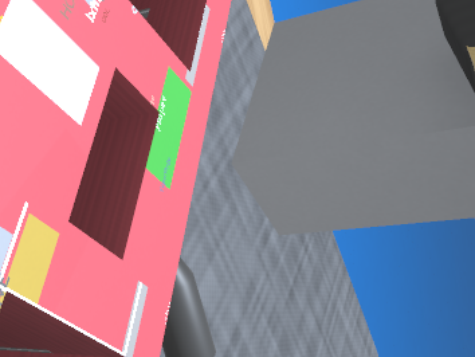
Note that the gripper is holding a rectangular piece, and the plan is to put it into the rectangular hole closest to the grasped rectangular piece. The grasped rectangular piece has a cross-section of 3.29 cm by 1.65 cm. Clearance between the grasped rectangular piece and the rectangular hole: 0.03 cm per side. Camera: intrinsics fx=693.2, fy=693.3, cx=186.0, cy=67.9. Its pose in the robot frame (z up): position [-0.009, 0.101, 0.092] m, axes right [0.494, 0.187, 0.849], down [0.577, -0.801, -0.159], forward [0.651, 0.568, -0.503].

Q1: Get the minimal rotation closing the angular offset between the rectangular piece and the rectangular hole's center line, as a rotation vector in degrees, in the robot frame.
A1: [2, 2, 0]
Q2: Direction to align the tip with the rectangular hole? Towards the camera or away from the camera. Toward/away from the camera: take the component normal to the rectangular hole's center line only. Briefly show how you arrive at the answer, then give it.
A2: Tip at [276, 121], rectangular hole at [118, 160]
Gap along the axis ≈ 36.2 mm
Pushed straight in, it lands at [102, 144]
Its miss has a component of 14.6 px towards the camera
Scale that way ≈ 3.17 px/mm
Offset = 14.6 / 3.17 = 4.6 mm
Answer: Away
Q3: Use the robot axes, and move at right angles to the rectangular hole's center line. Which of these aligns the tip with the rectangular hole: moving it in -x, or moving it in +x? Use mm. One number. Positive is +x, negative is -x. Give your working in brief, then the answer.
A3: Move down in the image ≈ 3.5 mm, along [0.56, -0.83, 0.00]
Move away from the camera ≈ 4.6 mm, along [0.83, 0.56, 0.00]
x: 3.5 × 0.56 + 4.6 × 0.83 = 5.8 mm
Answer: 5.8
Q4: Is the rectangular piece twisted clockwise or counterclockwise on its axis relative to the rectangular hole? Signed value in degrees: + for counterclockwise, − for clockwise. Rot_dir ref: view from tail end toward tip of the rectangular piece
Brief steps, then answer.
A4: Across its tip, its midline runs from [255, 85] to [296, 155]
Matched to the rectangular hole, that would run from [253, 94] to [297, 147]
So it's rolled about 13° clockwise
Answer: -13
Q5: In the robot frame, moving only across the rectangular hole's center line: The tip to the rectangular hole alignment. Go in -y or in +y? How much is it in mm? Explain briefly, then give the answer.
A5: Move down in the image ≈ 3.5 mm, along [0.56, -0.83, 0.00]
Move away from the camera ≈ 4.6 mm, along [0.83, 0.56, 0.00]
y: 3.5 × -0.83 + 4.6 × 0.56 = -0.3 mm
Answer: -y, 0.3 mm
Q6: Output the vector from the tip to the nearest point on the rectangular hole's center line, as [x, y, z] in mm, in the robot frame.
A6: [5.7, -0.3, 0.0]
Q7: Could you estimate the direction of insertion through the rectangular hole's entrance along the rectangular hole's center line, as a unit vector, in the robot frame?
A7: [0.00, 0.00, -1.00]
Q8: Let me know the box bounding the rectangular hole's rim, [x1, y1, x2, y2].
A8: [68, 67, 159, 260]
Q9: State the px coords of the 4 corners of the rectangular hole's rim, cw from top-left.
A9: [115, 67], [159, 112], [122, 260], [68, 221]
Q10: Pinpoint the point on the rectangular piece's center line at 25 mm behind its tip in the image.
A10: [431, 93]
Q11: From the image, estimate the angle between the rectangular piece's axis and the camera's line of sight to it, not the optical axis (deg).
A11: 66°
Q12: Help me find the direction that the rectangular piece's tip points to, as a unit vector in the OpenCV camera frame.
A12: [-0.84, 0.20, 0.51]
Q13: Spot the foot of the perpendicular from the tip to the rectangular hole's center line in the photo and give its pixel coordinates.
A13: [290, 141]
